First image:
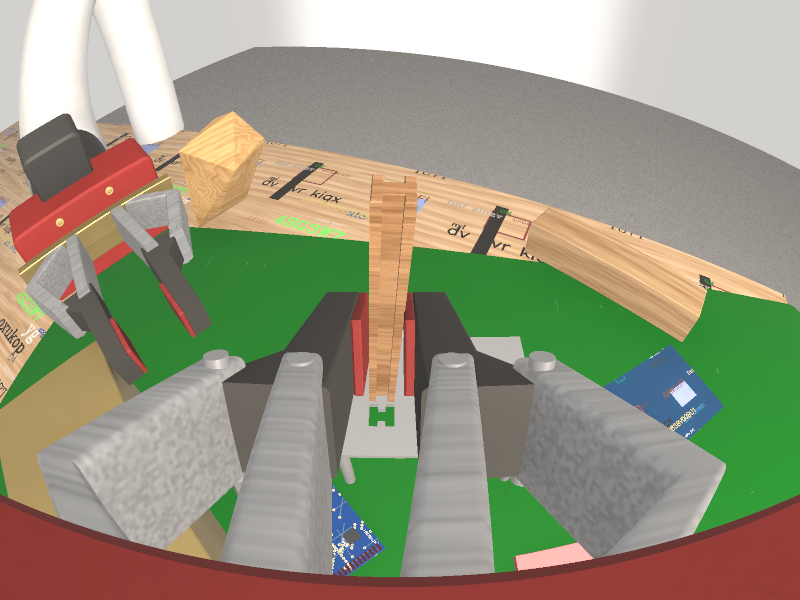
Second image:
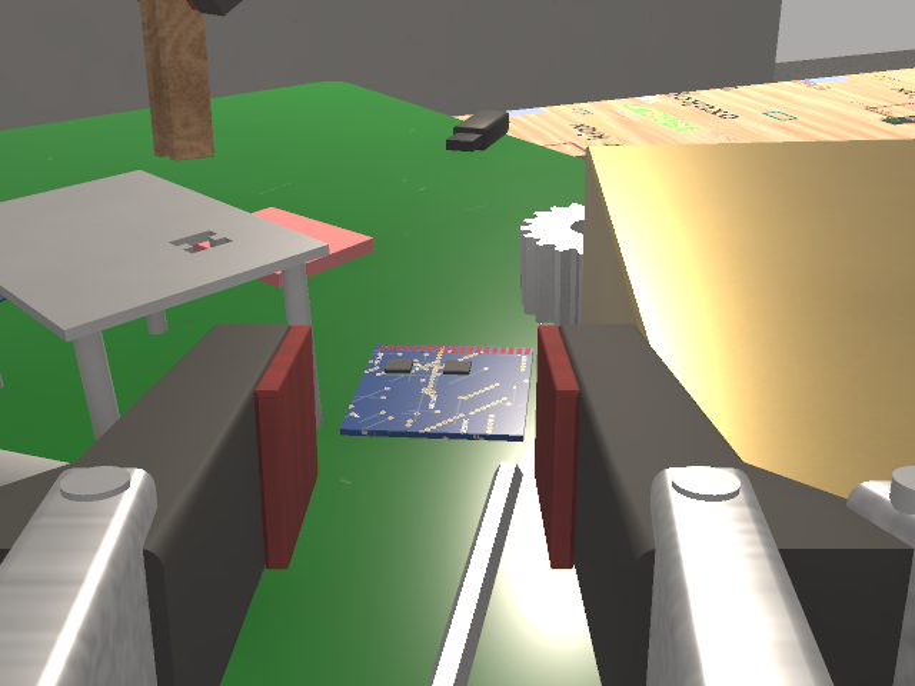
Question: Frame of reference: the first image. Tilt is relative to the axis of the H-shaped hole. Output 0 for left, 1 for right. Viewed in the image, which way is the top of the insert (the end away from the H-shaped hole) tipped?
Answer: 1
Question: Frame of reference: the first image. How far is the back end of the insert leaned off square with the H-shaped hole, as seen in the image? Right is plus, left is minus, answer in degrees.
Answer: 3°
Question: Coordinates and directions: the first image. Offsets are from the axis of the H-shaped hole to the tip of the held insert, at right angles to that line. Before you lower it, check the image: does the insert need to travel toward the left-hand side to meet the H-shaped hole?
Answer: Yes
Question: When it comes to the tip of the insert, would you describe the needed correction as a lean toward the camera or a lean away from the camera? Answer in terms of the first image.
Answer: Toward
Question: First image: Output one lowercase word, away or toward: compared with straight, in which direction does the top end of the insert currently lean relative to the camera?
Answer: toward
